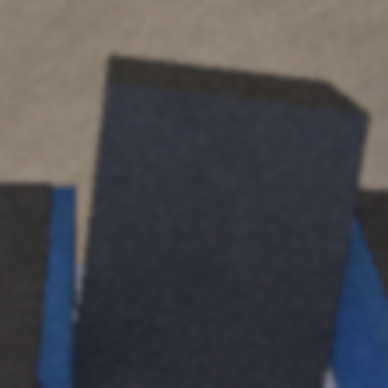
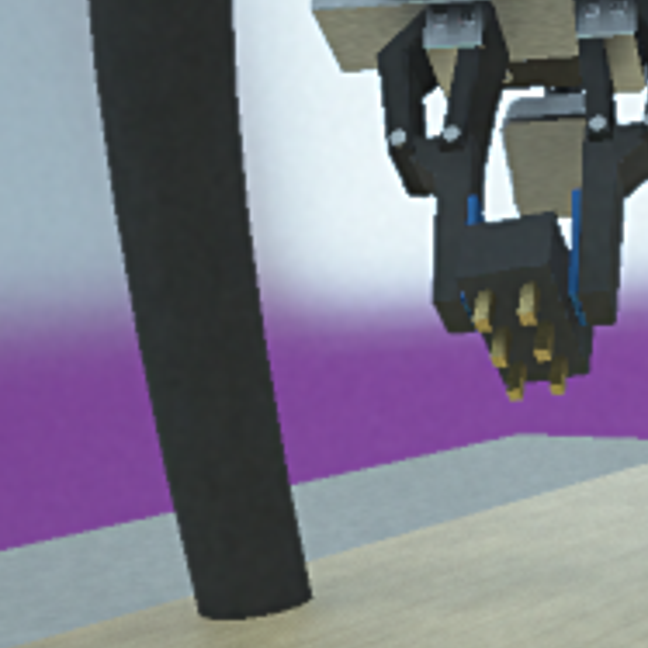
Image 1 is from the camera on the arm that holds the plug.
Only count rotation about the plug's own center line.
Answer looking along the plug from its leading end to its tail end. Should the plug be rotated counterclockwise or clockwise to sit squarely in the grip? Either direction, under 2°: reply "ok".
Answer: clockwise
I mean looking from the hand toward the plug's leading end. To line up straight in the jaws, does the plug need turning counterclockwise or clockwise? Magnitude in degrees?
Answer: 6° counterclockwise
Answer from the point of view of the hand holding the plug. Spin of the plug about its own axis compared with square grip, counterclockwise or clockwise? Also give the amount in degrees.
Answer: 6° clockwise
